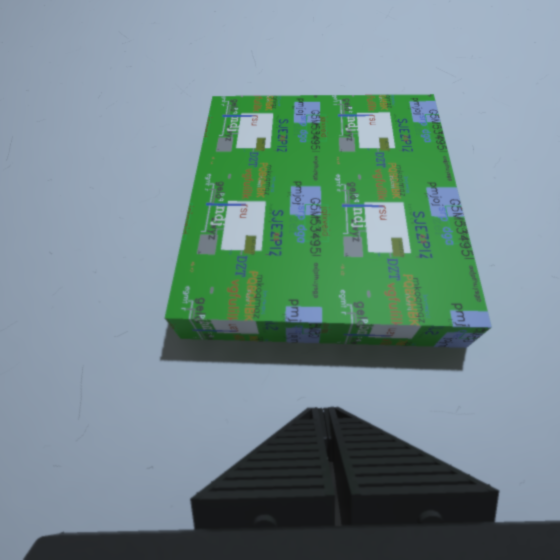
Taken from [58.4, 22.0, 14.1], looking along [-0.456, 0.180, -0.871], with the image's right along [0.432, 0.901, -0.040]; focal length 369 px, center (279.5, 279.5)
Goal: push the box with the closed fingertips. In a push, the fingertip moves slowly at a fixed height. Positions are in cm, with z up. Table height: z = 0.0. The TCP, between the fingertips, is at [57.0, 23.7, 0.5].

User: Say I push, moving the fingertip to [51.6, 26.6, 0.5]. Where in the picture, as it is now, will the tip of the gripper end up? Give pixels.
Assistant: [320, 269]

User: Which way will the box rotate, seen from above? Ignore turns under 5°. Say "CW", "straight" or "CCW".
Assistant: straight

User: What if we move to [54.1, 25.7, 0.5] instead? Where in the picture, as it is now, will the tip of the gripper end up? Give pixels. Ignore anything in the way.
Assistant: [332, 326]

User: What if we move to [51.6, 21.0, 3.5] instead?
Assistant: [177, 287]

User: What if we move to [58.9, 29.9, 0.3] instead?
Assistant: [499, 389]

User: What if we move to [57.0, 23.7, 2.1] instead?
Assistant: [326, 409]
